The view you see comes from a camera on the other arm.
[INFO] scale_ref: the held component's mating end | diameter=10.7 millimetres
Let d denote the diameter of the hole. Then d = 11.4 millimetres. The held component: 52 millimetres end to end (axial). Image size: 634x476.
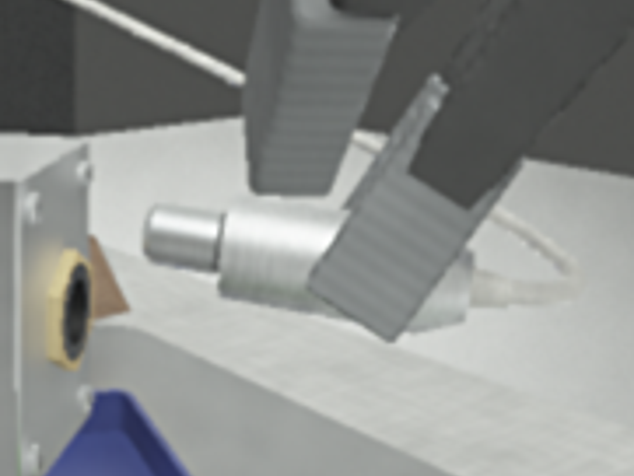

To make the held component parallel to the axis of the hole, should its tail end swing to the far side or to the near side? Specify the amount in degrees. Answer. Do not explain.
near side, 2°

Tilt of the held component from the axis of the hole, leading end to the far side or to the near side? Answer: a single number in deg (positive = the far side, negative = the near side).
-2

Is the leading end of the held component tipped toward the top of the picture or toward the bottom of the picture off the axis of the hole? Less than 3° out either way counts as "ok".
up

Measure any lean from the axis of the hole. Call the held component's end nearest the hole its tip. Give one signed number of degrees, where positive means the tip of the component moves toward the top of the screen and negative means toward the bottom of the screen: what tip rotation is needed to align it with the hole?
-6

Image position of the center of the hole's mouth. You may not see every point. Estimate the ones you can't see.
[77, 311]

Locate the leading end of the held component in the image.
[146, 230]

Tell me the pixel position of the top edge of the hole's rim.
[80, 277]

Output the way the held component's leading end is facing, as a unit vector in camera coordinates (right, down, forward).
[-0.96, -0.14, 0.25]

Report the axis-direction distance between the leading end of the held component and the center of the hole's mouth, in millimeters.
10.7 mm

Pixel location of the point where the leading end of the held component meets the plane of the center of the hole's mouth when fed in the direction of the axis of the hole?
[85, 226]

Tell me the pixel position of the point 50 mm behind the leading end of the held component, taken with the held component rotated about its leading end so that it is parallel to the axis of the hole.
[458, 253]
